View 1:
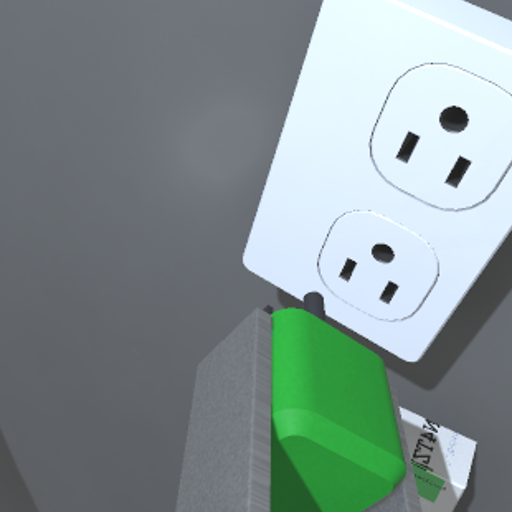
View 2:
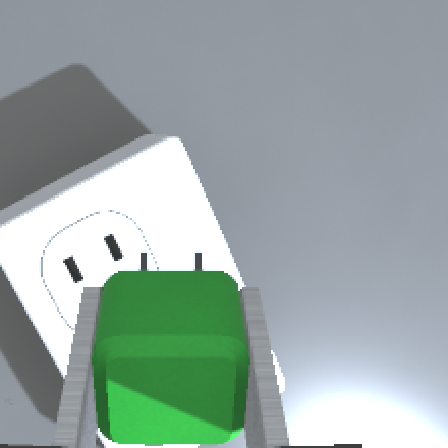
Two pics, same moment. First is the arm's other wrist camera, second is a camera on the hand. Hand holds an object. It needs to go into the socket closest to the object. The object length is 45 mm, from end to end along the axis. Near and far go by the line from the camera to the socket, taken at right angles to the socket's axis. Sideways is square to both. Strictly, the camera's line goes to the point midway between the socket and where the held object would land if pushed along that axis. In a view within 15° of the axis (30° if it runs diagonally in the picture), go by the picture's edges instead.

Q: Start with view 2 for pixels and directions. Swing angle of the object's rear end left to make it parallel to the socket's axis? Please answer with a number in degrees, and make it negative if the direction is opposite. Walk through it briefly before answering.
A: Tip at [171, 281]
30 mm back along its center line: [171, 356]
If it were straight, that would be at [222, 313]
The difference has a component of 45.5 px left
At about 4.57 px/mm, that's 45.5 / 4.57 = 10.0 mm
Its rear end leans asin(10.0 / 30) = 19° that way, so its tip points right
=> -19
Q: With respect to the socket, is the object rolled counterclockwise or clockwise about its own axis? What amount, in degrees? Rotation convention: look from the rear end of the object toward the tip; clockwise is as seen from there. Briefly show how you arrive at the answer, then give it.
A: Across its tip, its midline runs from [141, 281] to [200, 281]
Matched to the socket, that would run from [144, 290] to [198, 271]
So it's rolled about 22° clockwise
=> clockwise, 22°
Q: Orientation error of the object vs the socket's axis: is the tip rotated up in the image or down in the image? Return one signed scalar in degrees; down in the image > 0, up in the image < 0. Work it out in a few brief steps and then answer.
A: Tip at [171, 281]
30 mm back along its center line: [171, 356]
If it were straight, that would be at [222, 313]
The difference has a component of 42.0 px down in the image
At about 4.65 px/mm, that's 42.0 / 4.65 = 9.0 mm
Its rear end leans asin(9.0 / 30) = 17° that way, so its tip points up in the image
=> -17
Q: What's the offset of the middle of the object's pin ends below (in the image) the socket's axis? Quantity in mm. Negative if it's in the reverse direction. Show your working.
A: Tip at [171, 281], socket at [101, 274]
Gap along the axis ≈ 29.1 mm
Pushed straight in, it lands at [134, 258]
Its miss has a component of 13.7 px up in the image
Scale that way ≈ 3.5 px/mm
Offset = 13.7 / 3.5 = 3.9 mm
=> -3.9
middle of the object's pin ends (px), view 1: [296, 313]
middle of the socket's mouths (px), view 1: [374, 268]
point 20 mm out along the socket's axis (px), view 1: [348, 313]
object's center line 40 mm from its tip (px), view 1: [303, 466]
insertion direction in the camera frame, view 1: [0.45, -0.48, 0.75]
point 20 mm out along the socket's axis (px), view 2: [122, 291]
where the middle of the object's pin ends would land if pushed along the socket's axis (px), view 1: [341, 248]
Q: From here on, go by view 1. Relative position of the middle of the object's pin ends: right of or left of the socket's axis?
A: left
